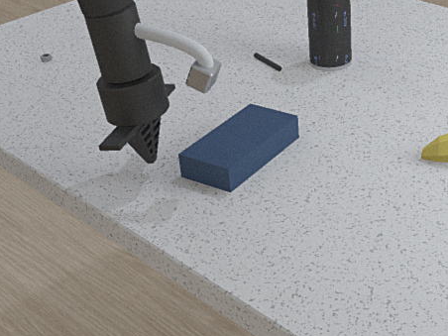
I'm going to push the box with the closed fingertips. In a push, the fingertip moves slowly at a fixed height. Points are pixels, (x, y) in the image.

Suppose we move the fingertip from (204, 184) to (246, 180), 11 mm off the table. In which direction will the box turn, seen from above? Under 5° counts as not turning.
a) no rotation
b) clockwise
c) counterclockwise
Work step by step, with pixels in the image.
In the image, it goes mostly right.
The center of mass is at (241, 145).
The push's line passes below the center of mass.
Pushing right, below the center of mass, turns it counterclockwise.
Answer: c
